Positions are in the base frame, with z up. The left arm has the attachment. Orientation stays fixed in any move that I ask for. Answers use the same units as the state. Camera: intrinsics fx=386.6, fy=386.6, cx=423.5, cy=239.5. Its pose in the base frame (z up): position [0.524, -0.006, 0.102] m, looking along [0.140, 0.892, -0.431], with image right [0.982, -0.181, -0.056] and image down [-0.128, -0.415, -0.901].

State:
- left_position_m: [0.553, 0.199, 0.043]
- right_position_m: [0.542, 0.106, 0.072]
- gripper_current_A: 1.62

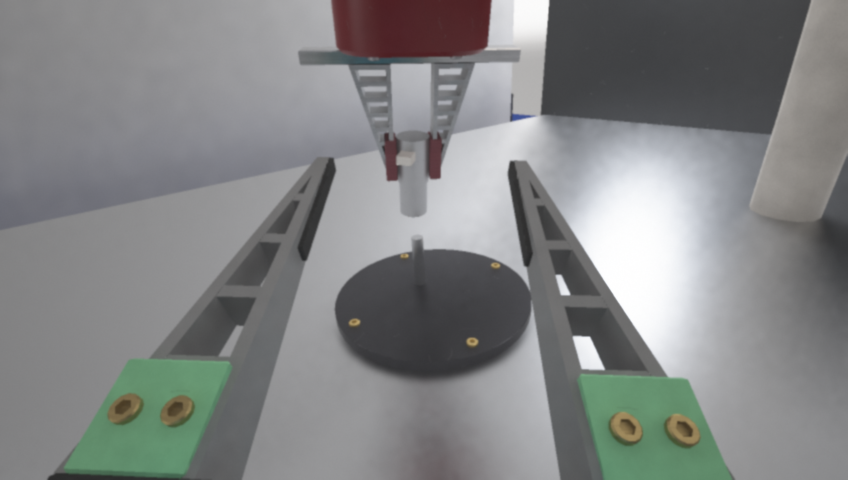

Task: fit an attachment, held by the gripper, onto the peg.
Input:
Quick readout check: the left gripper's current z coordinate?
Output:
0.043 m

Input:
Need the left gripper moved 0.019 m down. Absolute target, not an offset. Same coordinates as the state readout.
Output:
[0.553, 0.199, 0.024]
